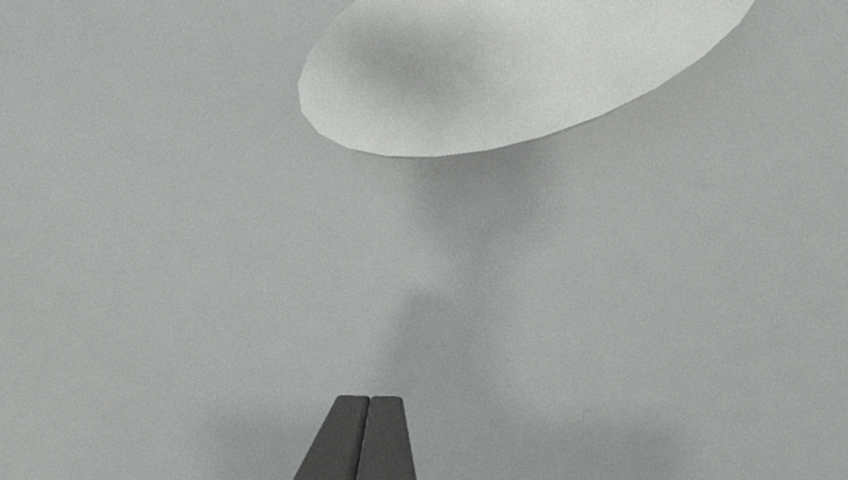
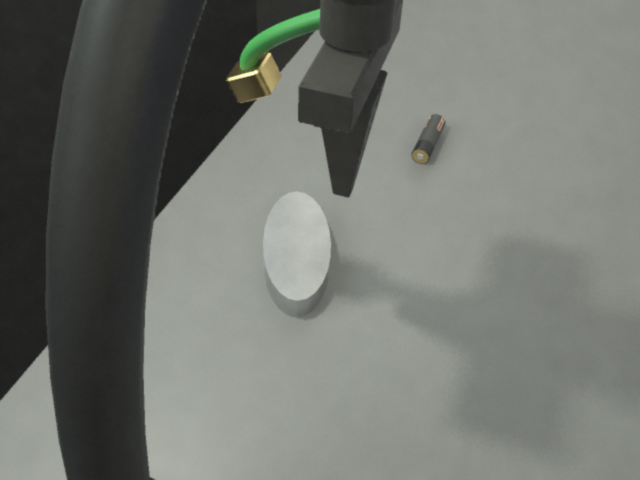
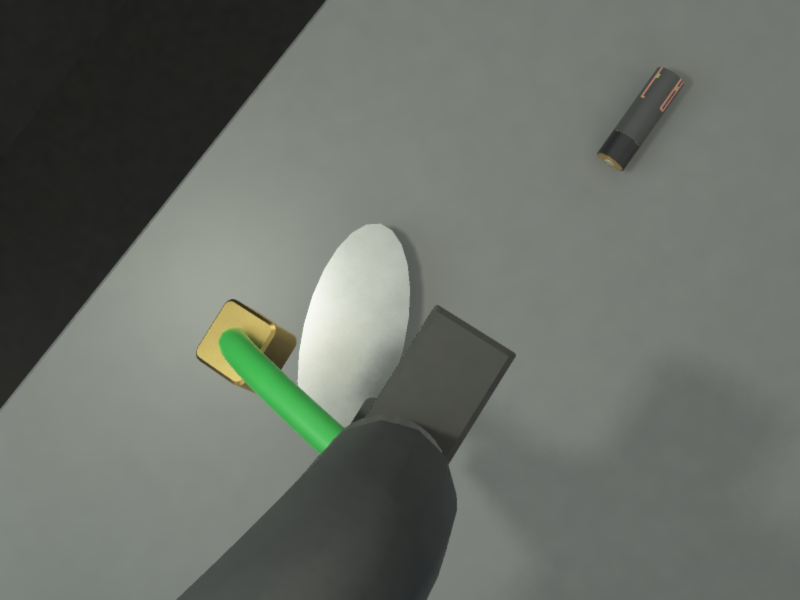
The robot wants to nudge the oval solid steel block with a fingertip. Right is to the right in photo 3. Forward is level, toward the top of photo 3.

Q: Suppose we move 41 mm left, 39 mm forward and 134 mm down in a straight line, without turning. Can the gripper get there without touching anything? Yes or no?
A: No
